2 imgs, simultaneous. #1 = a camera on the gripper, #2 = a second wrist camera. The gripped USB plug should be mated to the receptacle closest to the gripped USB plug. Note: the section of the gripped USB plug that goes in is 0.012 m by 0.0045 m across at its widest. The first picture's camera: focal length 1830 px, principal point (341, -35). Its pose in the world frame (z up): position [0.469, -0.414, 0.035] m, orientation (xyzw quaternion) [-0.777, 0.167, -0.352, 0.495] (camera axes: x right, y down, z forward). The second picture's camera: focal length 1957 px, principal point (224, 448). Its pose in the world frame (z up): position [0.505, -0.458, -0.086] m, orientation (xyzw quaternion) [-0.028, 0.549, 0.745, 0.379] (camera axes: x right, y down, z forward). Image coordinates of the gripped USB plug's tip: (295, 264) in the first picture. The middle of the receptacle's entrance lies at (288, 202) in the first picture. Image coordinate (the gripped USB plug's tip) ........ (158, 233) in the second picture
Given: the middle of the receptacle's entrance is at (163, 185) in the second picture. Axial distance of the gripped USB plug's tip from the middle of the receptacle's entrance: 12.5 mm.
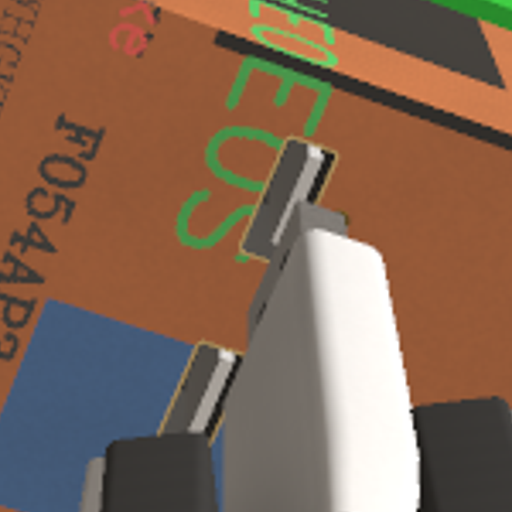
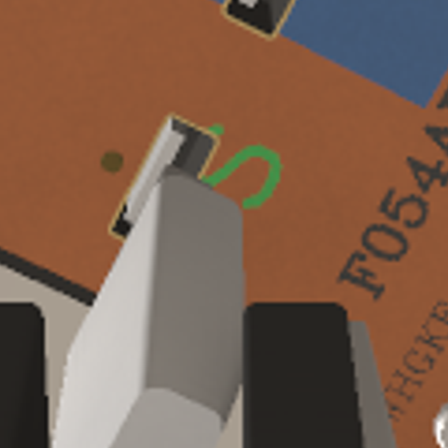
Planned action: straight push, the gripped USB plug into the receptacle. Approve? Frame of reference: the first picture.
Yes. It's lined up and straight, so slide it straight in.
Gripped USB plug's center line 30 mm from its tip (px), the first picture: (313, 460)
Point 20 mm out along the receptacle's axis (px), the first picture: (298, 306)
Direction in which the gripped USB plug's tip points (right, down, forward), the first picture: [-0.07, -0.31, 0.95]
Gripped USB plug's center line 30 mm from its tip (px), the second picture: (146, 380)
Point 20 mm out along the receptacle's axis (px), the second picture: (156, 265)
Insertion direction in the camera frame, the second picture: [0.00, -0.45, 0.89]
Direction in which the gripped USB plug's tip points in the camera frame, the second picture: [0.00, -0.45, 0.89]
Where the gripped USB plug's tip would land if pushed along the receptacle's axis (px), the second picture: (162, 185)
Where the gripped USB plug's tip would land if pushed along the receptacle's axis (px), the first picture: (289, 202)
